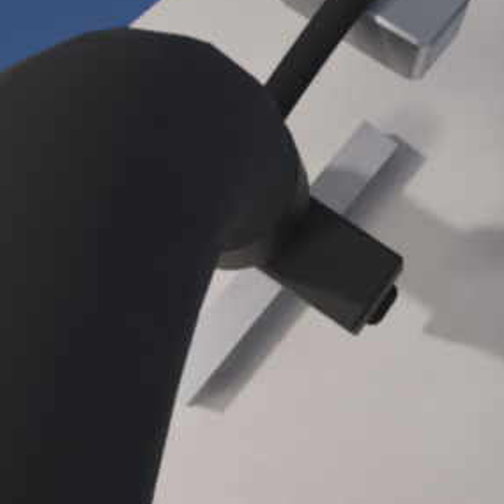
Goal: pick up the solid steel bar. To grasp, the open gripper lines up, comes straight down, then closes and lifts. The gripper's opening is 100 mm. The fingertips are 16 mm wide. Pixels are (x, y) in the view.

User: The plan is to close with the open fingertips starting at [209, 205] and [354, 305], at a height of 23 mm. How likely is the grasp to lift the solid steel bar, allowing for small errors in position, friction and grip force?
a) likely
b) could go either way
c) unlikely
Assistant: b
